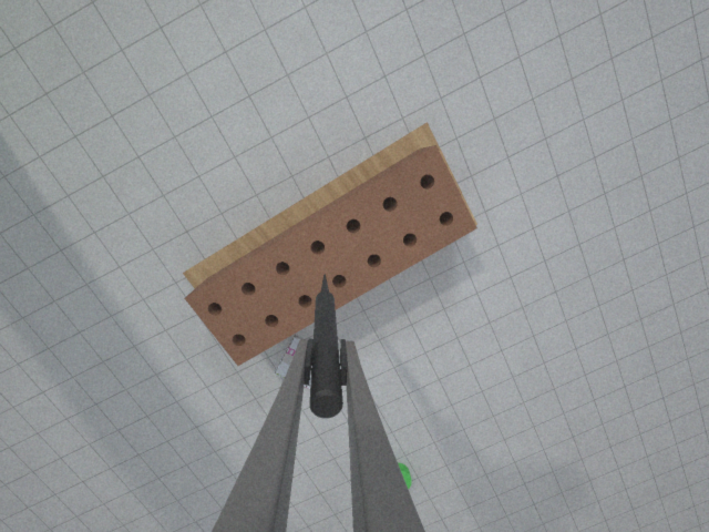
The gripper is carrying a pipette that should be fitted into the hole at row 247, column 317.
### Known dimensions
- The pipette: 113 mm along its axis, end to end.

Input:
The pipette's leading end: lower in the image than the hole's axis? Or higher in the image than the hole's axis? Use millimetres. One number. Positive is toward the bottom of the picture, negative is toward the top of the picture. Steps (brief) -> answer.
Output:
Tip at [324, 274], hole at [317, 247]
Gap along the axis ≈ 22.9 mm
Pushed straight in, it lands at [325, 263]
Its miss has a component of 16.5 px toward the bottom of the picture
Scale that way ≈ 1.6 px/mm
Offset = 16.5 / 1.6 = 10.3 mm
So: 10.3
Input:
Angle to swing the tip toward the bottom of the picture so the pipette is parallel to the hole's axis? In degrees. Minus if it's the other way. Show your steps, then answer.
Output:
Tip at [324, 274]
50 mm back along its center line: [325, 309]
If it were straight, that would be at [321, 309]
The difference has a component of 0.0 px toward the bottom of the picture
At about 2.24 px/mm, that's 0.0 / 2.24 = 0.0 mm
Its back end leans asin(0.0 / 50) = 0° that way
So: 0
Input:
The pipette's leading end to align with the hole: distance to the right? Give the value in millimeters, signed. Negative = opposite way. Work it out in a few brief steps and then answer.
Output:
Tip at [324, 274], hole at [317, 247]
Gap along the axis ≈ 22.9 mm
Pushed straight in, it lands at [325, 263]
Its miss has a component of 7.4 px to the right
Scale that way ≈ 1.66 px/mm
Offset = 7.4 / 1.66 = 4.5 mm
So: -4.5
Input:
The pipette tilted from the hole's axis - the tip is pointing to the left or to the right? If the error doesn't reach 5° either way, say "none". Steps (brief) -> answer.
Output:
Tip at [324, 274]
50 mm back along its center line: [325, 309]
If it were straight, that would be at [321, 309]
The difference has a component of 3.3 px to the right
At about 2.41 px/mm, that's 3.3 / 2.41 = 1.4 mm
Its back end leans asin(1.4 / 50) = 2° that way, so its tip points to the left
So: none
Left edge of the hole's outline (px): [310, 247]
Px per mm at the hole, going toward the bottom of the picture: 1.6
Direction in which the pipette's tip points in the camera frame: [-0.08, -0.27, 0.96]
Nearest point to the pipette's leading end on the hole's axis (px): [315, 256]
